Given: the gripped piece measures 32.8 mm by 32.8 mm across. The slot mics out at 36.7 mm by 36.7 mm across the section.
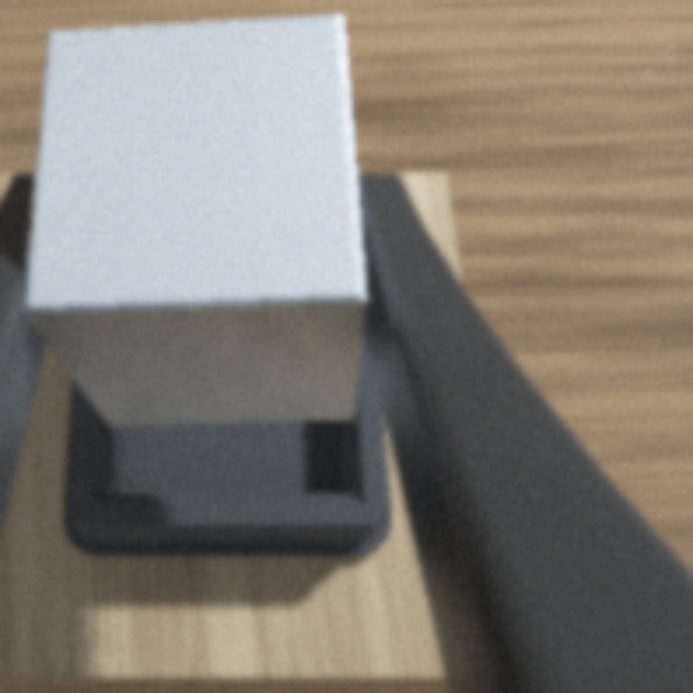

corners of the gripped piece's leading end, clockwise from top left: (123, 209), (334, 200), (349, 416), (114, 422)
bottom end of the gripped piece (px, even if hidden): (229, 306)
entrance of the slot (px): (226, 371)

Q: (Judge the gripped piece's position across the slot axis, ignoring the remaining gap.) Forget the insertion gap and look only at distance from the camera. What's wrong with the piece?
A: Too far from the camera.

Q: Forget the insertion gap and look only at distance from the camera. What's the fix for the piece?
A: Move it toward the camera.
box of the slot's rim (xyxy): [105, 264, 351, 490]
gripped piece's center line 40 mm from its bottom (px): (199, 184)
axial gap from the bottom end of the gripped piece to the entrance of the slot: 21.4 mm
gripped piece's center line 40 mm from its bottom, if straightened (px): (236, 167)

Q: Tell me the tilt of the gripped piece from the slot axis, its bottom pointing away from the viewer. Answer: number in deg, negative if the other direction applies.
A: 3

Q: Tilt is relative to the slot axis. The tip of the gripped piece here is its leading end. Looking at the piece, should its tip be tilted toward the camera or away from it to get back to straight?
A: toward
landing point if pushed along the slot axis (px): (226, 358)
